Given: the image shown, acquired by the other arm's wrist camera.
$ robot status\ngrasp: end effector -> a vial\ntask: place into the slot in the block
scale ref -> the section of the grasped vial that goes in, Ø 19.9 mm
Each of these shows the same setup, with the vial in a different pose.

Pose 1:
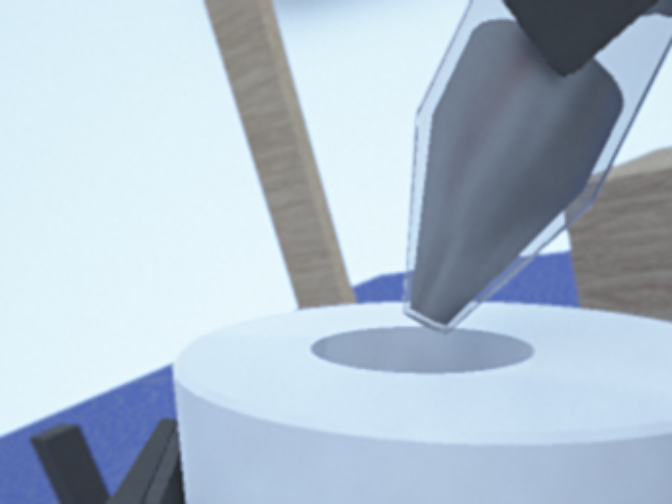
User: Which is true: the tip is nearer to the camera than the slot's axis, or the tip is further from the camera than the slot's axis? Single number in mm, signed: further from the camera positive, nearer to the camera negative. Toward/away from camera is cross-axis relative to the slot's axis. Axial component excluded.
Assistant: -2.1
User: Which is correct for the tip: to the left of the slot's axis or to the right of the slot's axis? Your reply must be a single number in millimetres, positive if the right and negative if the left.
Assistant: 0.2
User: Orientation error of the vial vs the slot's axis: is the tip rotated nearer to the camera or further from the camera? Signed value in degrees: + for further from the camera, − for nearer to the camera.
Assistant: -17.2
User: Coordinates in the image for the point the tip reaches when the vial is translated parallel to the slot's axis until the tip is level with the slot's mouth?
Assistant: (424, 351)
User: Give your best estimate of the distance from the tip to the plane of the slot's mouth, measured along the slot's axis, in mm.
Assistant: 2.8

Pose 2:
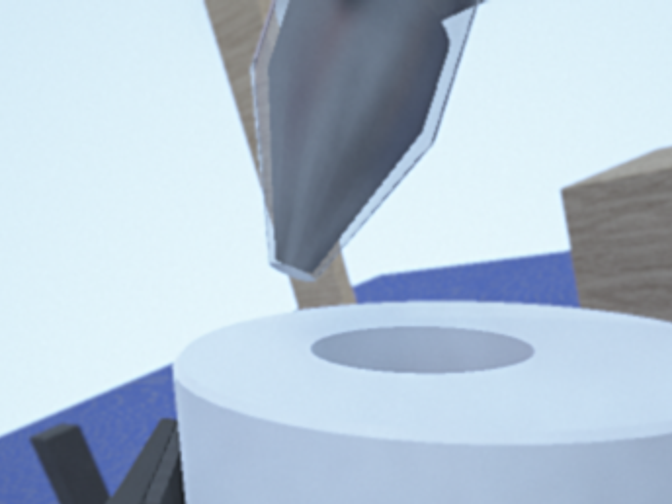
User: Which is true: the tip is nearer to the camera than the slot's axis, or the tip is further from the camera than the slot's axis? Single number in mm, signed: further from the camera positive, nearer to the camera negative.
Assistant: 1.7
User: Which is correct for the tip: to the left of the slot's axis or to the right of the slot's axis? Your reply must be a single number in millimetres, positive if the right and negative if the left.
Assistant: -13.4
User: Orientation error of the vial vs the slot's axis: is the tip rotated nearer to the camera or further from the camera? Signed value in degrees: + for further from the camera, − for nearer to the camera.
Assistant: -20.2
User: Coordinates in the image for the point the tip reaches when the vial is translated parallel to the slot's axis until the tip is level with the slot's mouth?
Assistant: (295, 344)
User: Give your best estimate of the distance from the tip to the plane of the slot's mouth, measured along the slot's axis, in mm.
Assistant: 7.4

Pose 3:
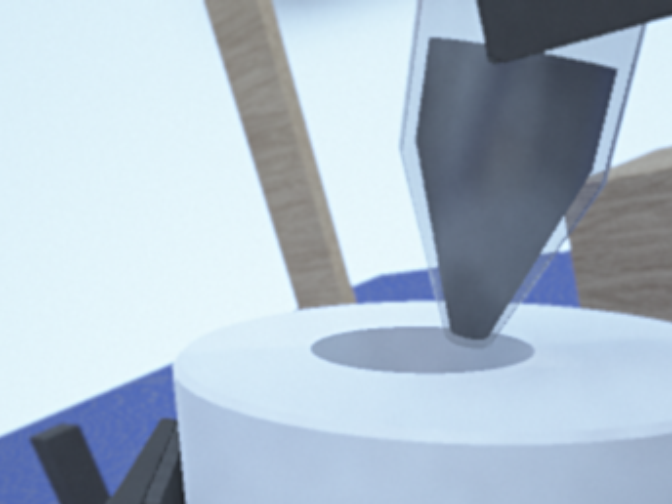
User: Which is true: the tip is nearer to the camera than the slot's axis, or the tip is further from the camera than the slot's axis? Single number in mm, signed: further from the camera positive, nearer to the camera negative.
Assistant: 1.1
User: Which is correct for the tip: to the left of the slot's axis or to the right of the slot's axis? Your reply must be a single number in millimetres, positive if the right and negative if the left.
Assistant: 4.8
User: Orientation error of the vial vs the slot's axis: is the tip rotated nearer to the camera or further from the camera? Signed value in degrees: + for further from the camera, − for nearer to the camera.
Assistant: 9.9
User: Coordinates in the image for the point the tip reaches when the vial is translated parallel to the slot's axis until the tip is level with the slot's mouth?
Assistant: (467, 345)
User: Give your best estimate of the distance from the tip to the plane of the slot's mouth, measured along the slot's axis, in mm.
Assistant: 0.7

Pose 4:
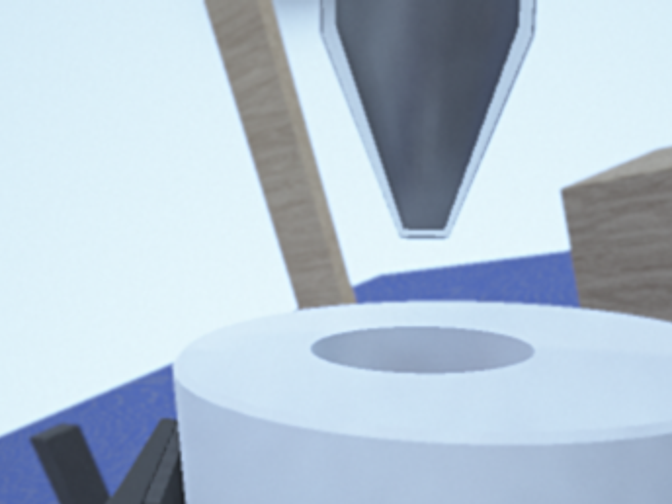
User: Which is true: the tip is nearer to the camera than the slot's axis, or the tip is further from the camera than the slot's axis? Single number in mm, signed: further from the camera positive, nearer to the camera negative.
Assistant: 0.0
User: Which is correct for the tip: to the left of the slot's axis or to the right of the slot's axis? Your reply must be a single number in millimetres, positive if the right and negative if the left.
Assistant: 0.0
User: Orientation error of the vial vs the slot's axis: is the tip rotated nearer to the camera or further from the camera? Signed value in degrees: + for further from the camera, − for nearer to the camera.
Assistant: 0.0
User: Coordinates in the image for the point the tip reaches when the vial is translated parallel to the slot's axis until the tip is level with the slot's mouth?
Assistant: (422, 346)
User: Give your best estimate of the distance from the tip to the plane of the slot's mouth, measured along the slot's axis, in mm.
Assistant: 11.1

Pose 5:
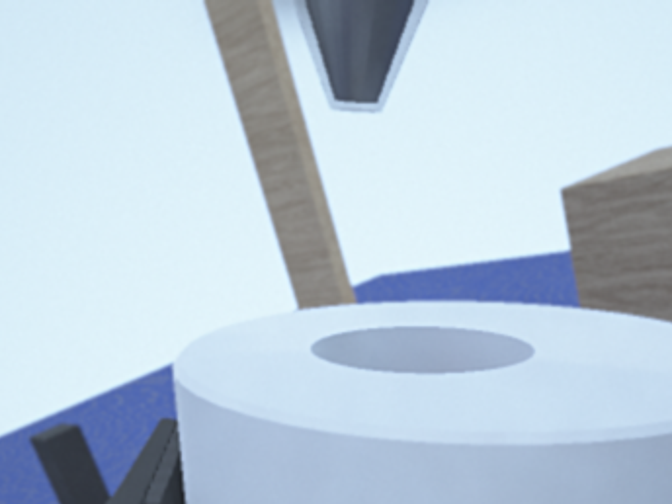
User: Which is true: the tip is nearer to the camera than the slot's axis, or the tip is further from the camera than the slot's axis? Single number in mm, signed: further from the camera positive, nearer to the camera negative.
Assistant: 1.3
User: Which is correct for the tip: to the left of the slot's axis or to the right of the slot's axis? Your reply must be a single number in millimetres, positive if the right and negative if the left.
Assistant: -6.7
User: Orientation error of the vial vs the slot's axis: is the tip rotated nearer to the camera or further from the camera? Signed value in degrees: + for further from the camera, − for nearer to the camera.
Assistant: -0.3
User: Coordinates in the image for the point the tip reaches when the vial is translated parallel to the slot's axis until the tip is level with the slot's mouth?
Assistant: (359, 344)
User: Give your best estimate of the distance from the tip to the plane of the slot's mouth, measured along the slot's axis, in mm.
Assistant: 22.7
